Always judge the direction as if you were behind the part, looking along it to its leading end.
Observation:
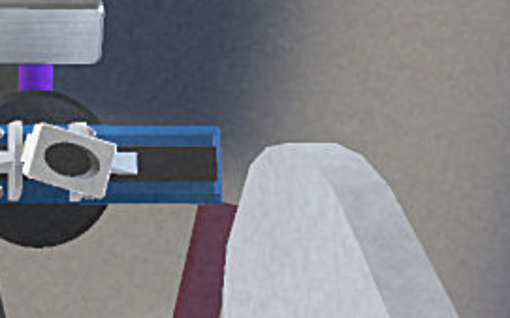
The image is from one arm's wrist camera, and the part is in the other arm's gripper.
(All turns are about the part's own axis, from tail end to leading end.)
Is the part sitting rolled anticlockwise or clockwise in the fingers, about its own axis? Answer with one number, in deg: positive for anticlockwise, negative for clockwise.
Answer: 16.0
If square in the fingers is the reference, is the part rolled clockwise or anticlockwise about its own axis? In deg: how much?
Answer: Anticlockwise, 16.0°
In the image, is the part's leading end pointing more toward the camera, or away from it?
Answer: Toward
